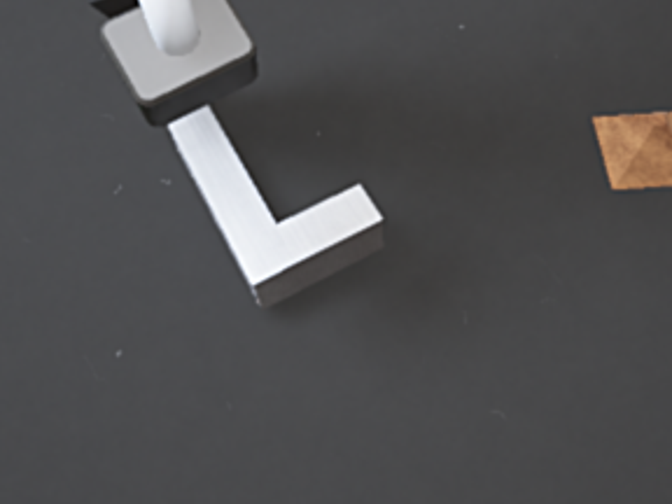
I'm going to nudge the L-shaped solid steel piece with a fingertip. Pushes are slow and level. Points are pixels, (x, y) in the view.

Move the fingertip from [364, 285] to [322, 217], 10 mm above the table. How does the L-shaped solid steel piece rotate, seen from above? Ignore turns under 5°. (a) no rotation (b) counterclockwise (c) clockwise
b
